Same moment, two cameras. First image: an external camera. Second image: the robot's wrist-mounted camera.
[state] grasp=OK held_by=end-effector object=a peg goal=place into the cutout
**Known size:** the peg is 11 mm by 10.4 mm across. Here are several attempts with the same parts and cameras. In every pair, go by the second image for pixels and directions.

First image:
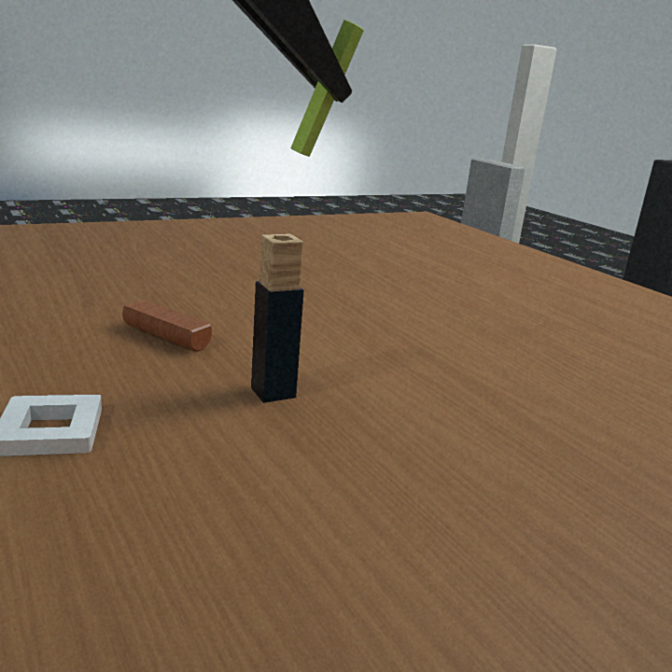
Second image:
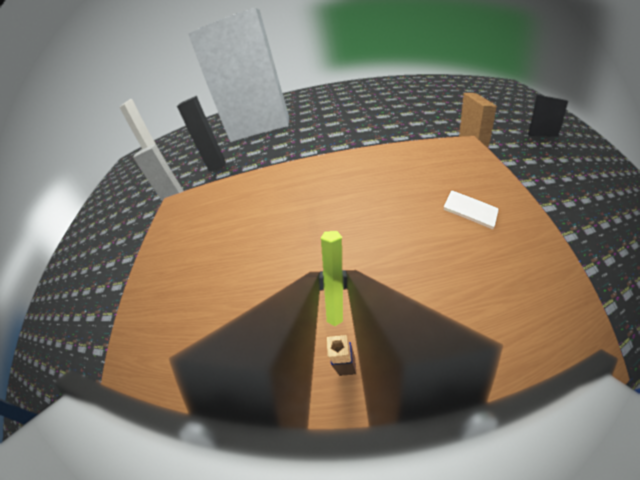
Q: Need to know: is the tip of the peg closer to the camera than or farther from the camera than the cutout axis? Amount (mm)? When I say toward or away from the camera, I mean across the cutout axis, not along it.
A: 3.3 mm farther

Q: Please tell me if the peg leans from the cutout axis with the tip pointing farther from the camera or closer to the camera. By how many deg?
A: 15.5° closer

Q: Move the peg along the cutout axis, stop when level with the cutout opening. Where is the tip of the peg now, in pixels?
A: (342, 339)

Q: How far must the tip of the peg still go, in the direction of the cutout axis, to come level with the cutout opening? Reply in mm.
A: 46.0 mm

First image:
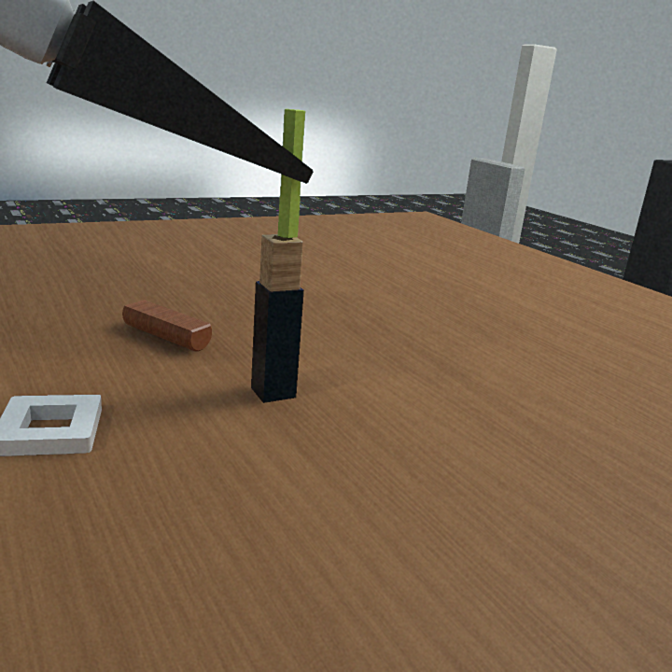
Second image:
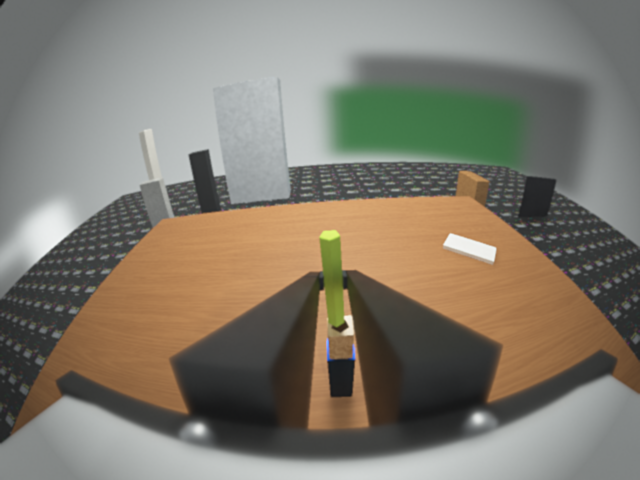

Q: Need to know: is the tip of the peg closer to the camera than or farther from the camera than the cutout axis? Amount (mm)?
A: 3.9 mm farther

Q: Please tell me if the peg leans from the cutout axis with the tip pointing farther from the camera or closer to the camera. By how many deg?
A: 0.4° closer

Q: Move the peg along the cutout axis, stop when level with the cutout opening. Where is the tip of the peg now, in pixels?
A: (336, 321)

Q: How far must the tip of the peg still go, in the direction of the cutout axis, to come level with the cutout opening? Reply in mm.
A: 0.3 mm

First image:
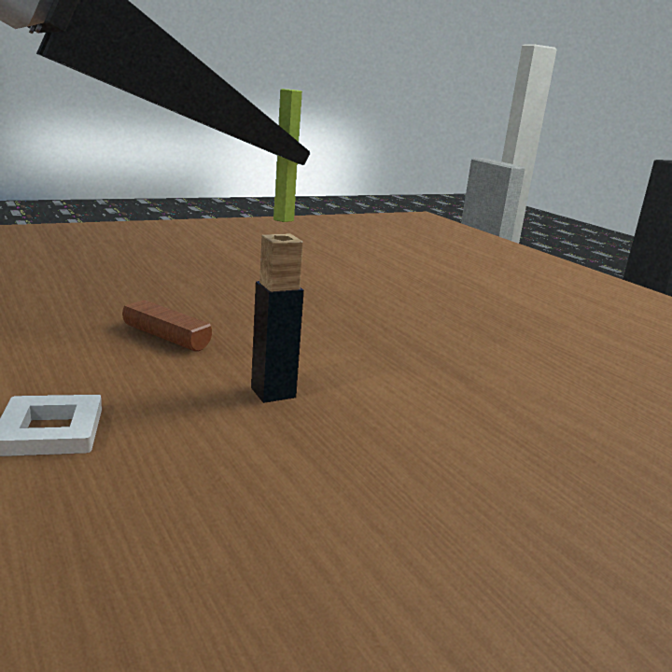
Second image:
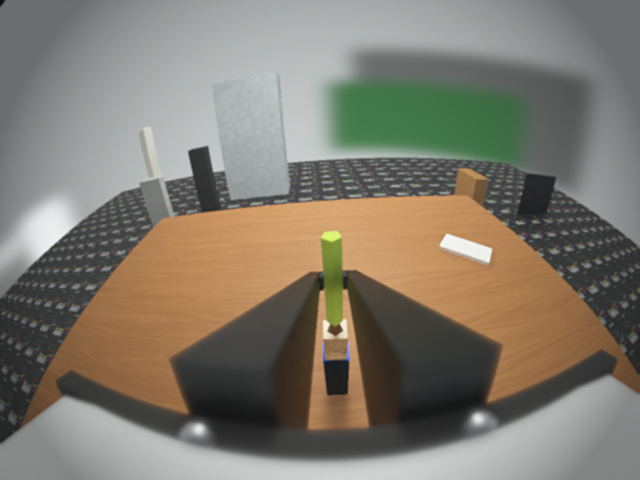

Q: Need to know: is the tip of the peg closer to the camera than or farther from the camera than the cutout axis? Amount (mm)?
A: 0.0 mm

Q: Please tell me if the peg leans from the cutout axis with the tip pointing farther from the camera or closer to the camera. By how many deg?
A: 0.0°

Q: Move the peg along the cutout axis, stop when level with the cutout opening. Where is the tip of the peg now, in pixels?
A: (335, 329)

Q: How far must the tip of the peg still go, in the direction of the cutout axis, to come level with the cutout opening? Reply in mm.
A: 9.8 mm

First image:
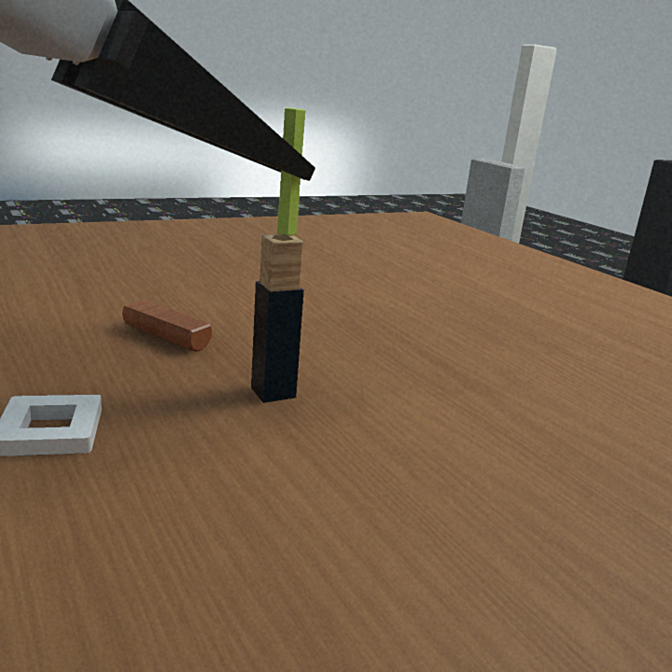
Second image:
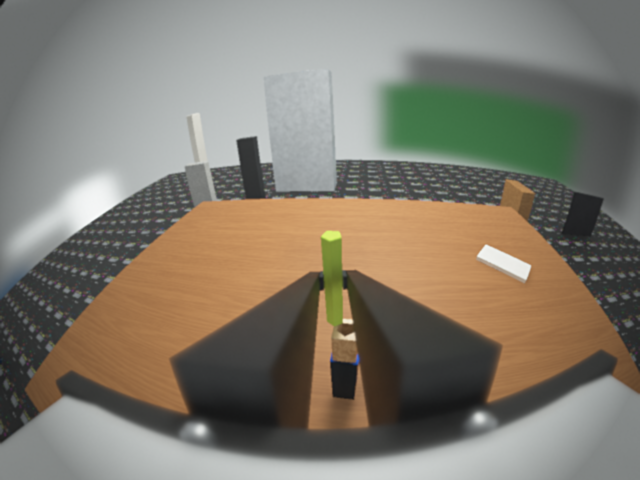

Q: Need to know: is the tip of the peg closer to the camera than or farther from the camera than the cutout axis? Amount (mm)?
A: 7.3 mm farther

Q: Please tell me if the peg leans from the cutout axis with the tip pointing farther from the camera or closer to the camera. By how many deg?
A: 0.4° closer

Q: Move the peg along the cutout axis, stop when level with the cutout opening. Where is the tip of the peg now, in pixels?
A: (335, 321)

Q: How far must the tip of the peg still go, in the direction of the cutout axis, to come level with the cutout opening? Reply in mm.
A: 0.5 mm

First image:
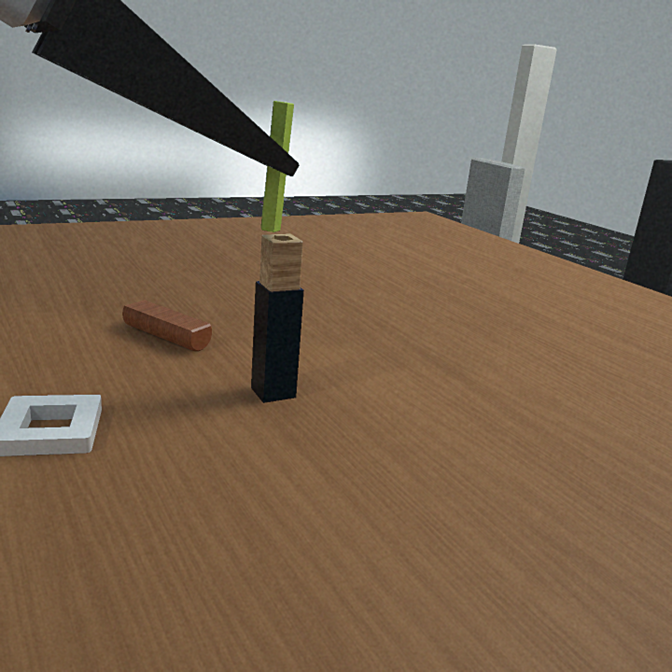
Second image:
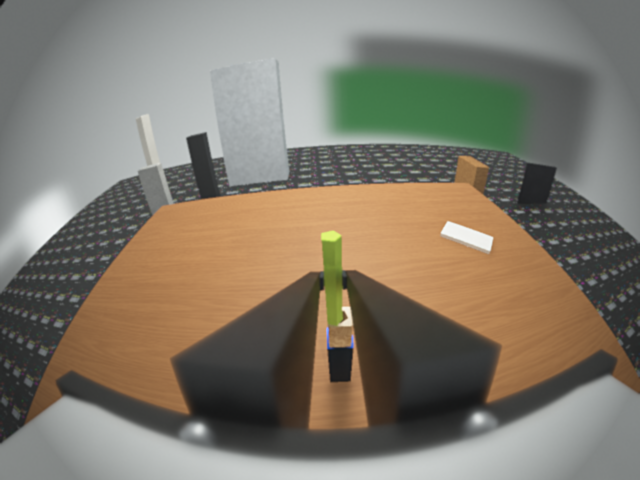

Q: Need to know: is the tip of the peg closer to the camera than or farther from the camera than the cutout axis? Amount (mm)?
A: 6.0 mm closer

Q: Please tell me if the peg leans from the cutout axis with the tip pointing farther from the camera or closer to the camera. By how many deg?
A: 3.3° closer

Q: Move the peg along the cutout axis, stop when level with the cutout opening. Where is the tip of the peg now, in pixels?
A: (334, 323)

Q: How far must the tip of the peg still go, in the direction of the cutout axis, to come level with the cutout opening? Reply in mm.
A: 3.7 mm
